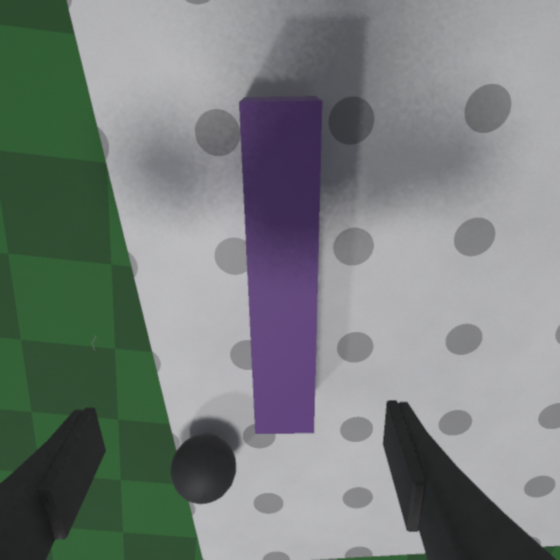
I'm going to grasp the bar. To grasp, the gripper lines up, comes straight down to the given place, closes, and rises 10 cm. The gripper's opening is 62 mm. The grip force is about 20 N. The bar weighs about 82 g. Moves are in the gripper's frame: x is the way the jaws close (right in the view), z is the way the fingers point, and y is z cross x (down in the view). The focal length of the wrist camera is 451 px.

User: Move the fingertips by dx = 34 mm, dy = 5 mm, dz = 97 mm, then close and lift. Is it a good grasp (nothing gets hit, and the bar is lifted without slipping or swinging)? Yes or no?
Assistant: No
